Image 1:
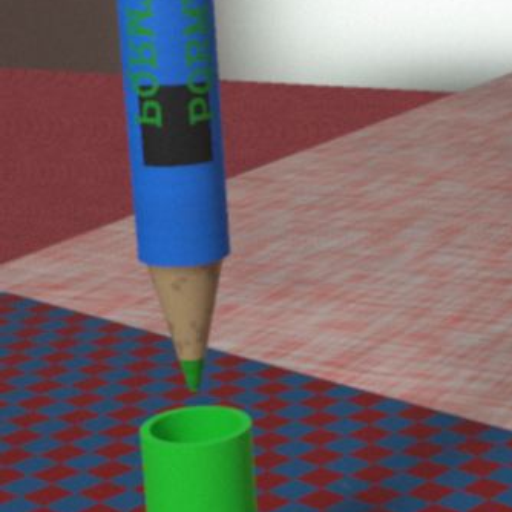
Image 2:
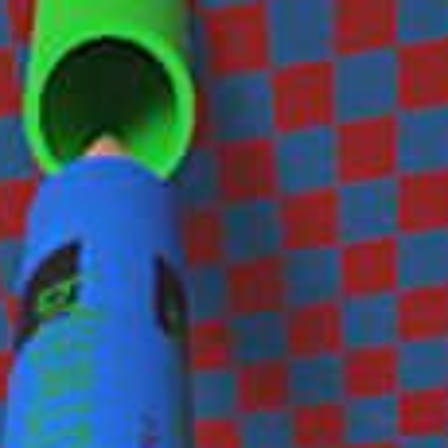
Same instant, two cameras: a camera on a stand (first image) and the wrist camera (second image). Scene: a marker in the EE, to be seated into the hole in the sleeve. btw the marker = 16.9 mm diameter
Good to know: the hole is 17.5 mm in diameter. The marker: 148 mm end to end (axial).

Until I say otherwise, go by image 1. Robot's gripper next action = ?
It's lined up and straight, so guide it straight in.
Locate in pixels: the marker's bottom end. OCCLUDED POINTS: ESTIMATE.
(194, 389)
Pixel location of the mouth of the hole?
(195, 425)
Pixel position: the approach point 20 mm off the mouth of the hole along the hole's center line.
(188, 326)
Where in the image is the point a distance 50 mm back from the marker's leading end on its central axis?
(175, 130)
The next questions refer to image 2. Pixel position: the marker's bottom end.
(107, 140)
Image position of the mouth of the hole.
(108, 114)
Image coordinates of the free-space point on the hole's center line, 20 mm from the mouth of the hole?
(106, 181)
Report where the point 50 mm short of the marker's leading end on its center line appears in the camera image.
(102, 346)
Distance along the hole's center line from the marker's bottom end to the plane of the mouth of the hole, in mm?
7.4 mm
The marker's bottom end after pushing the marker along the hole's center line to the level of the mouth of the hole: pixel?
(108, 116)
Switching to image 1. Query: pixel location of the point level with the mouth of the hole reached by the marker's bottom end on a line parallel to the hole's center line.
(197, 425)
